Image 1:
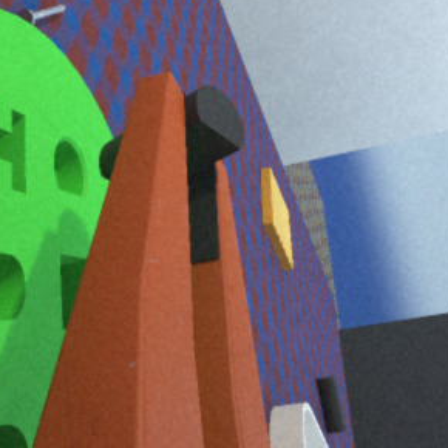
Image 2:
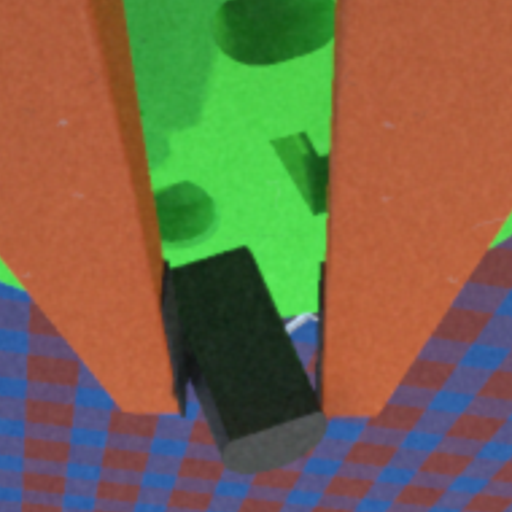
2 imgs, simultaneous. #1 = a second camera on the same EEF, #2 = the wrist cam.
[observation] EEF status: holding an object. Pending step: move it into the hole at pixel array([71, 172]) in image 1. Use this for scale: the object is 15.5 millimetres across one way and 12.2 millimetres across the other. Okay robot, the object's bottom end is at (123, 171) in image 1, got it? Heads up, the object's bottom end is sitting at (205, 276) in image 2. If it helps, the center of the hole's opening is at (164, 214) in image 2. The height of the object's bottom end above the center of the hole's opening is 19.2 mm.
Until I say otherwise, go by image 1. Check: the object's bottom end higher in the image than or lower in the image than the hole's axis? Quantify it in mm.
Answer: 2.7 mm lower

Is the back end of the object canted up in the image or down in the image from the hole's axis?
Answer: Up

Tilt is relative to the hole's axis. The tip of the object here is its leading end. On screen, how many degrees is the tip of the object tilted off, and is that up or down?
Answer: 12°, down

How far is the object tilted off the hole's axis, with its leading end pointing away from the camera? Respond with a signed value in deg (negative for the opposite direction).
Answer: 18

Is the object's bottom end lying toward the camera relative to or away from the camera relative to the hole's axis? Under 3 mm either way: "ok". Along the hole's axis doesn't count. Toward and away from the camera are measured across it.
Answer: Toward

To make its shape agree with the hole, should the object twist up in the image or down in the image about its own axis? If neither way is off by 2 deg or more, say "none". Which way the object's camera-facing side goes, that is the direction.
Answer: Down

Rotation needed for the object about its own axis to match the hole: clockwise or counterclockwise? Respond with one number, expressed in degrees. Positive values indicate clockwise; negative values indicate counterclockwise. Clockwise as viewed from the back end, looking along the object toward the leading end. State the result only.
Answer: -22

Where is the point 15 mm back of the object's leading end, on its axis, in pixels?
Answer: (170, 145)

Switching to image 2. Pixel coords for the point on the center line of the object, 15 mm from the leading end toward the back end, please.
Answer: (239, 358)

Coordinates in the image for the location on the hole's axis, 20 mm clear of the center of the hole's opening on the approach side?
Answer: (156, 319)

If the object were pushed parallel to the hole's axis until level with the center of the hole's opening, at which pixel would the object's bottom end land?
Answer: (211, 172)

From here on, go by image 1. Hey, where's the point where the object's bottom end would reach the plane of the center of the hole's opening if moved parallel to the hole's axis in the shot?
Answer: (50, 188)

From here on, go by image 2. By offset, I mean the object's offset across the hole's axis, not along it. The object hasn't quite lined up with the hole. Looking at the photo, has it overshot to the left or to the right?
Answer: It has overshot to the right.

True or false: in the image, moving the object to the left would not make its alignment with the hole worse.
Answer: True
